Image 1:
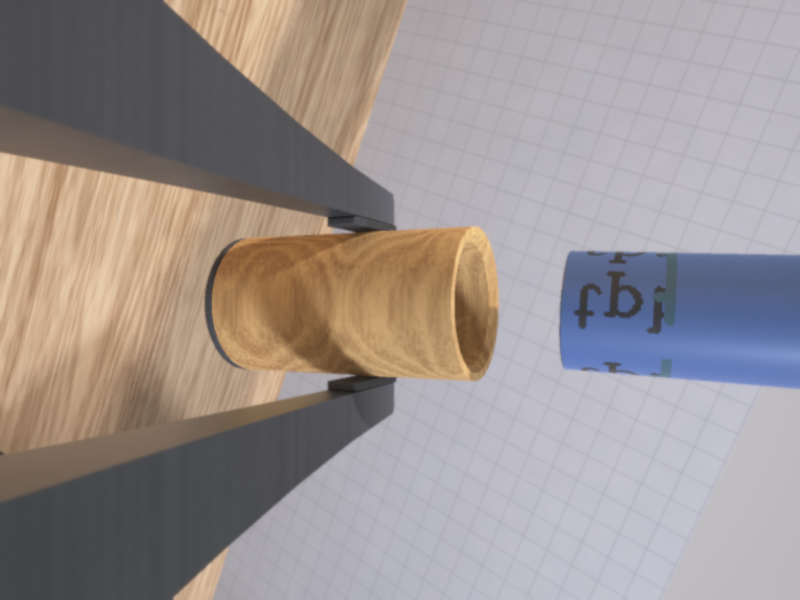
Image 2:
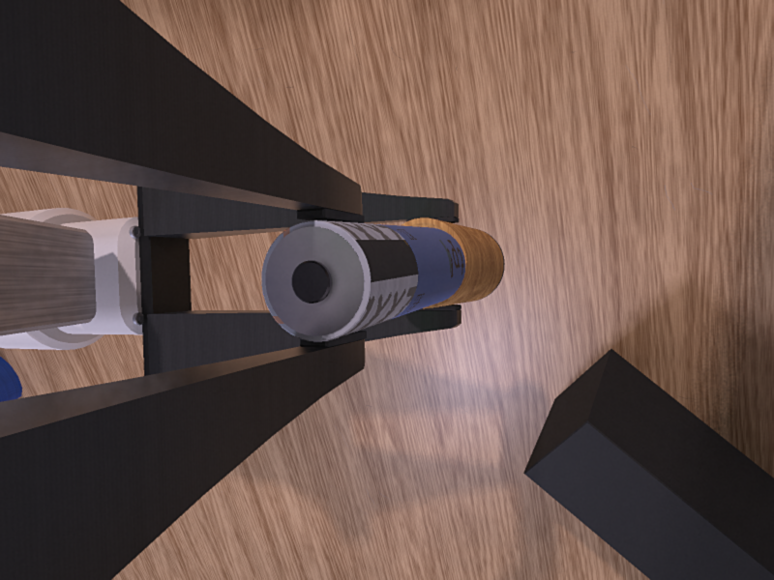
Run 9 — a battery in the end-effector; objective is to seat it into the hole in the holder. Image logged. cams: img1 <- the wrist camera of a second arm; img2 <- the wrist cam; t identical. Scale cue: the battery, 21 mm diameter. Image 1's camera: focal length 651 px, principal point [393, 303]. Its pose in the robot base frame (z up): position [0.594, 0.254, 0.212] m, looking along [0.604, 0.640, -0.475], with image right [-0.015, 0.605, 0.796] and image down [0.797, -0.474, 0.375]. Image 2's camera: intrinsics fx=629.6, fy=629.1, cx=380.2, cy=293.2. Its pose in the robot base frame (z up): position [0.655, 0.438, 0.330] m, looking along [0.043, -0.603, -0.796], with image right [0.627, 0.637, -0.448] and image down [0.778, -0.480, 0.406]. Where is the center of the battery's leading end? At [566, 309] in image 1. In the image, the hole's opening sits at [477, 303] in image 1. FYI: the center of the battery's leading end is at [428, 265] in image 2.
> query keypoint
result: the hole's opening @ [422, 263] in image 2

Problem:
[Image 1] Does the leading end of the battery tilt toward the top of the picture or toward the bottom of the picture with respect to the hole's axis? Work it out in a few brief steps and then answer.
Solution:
Leading end at [566, 309]
30 mm back along its center line: [759, 319]
If it were straight, that would be at [760, 310]
The difference has a component of 9.3 px toward the bottom of the picture
At about 6.29 px/mm, that's 9.3 / 6.29 = 1.5 mm
Its tail end leans asin(1.5 / 30) = 3° that way, so its leading end points toward the top of the picture
Answer: Up

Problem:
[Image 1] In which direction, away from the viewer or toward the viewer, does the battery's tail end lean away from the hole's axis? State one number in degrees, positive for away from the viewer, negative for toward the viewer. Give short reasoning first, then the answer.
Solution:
Leading end at [566, 309]
30 mm back along its center line: [759, 319]
If it were straight, that would be at [760, 310]
The difference has a component of 0.9 px away from the viewer
At about 0.56 px/mm, that's 0.9 / 0.56 = 1.6 mm
Its tail end leans asin(1.6 / 30) = 3° that way, so its leading end points toward the viewer
Answer: 3

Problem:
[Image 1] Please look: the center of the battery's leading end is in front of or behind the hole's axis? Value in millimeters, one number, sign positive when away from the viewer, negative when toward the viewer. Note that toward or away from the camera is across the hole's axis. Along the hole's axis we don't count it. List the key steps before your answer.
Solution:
Image 1: leading end at [566, 309], hole at [477, 303]
Image 2: leading end at [428, 265], hole at [422, 263]
Let g be the gap along the axis, d the offset away from image 1's camera, and s the offset downward in image 1
s ≈ 1.1 mm
In image 1 it looks 15.7 mm out along the axis: 0.95 g + 0.3 d = 15.7
In image 2 it looks -1.7 mm out along the axis: 0.34 g - 0.94 d - 0.06 s = -1.7
Solving: g = 14.3 mm, d = 6.9 mm
Answer: 6.9
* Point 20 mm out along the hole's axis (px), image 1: [594, 303]
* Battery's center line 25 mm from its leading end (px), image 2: [398, 269]
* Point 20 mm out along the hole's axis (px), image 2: [397, 262]
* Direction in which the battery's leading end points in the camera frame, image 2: [0.35, -0.08, 0.93]
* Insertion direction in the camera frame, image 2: [0.40, -0.03, 0.91]
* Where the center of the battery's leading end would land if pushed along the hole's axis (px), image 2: [444, 266]
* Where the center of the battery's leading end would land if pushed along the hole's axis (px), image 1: [488, 309]

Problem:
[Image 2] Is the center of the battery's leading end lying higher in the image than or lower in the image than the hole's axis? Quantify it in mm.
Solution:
0.6 mm lower

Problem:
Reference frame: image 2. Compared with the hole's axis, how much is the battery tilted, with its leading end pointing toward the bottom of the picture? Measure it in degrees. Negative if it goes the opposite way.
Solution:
-3
